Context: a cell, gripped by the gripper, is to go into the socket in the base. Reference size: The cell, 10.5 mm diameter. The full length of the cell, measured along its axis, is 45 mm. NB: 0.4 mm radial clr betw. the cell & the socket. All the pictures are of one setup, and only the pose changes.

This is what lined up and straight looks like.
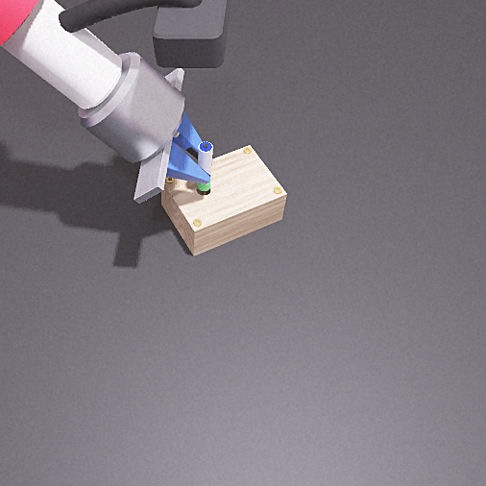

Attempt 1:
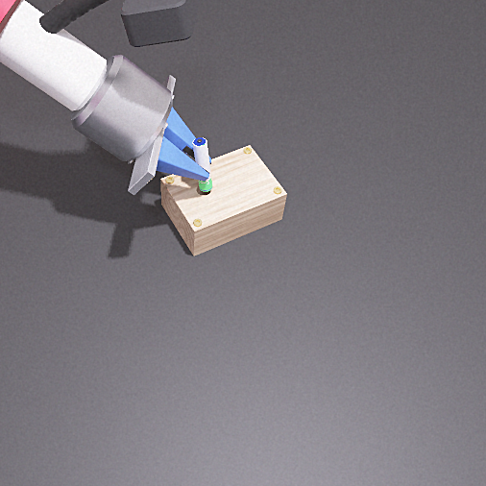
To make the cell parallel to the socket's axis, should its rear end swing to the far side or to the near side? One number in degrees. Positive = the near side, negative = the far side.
+9
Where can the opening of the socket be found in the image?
(203, 189)
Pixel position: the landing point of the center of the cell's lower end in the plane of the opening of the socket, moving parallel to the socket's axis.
(206, 190)
